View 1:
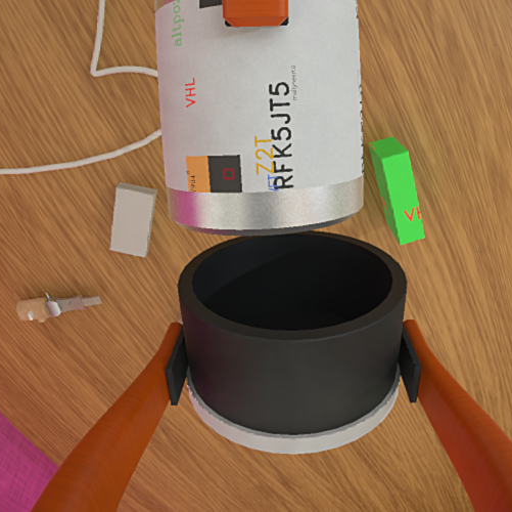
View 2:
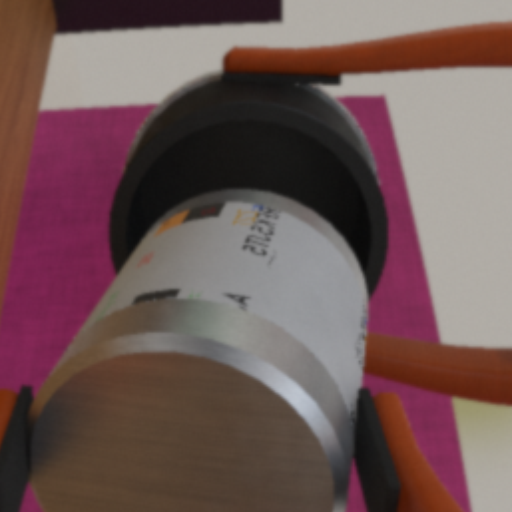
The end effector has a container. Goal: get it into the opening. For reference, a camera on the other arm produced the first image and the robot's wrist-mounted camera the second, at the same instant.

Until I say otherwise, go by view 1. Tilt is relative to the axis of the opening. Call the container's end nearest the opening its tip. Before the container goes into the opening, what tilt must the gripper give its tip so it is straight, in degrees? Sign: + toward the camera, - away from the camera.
-8.0°

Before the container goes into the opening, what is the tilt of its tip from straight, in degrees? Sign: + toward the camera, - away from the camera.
+8.0°

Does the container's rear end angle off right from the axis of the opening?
No

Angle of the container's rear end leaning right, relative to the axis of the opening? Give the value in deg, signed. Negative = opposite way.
-1.5

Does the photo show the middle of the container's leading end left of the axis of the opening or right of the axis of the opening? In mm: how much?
Left, 7.0 mm
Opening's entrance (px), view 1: (292, 273)
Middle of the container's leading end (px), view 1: (266, 212)
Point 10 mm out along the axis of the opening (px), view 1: (291, 242)
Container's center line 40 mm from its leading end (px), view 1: (258, 65)
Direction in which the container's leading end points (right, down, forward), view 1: [0.05, 0.96, 0.26]
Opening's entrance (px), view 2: (248, 240)
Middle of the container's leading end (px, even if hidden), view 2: (247, 300)
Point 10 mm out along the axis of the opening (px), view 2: (247, 256)
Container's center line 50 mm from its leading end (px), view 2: (201, 424)
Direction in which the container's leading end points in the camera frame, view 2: [0.24, -0.38, 0.89]
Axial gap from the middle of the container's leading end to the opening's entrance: 19.3 mm
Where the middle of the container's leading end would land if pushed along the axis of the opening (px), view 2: (248, 267)
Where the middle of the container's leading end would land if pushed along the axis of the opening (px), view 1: (268, 274)
